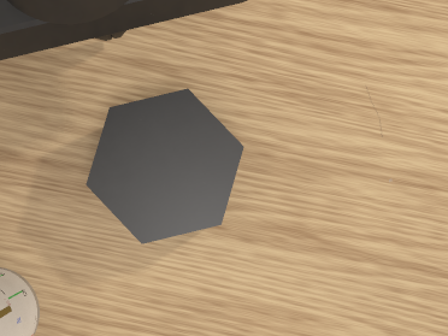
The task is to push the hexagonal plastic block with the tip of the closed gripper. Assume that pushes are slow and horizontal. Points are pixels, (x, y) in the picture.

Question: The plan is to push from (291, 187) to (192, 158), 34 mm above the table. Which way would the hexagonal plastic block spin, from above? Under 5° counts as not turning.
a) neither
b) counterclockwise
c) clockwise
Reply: b
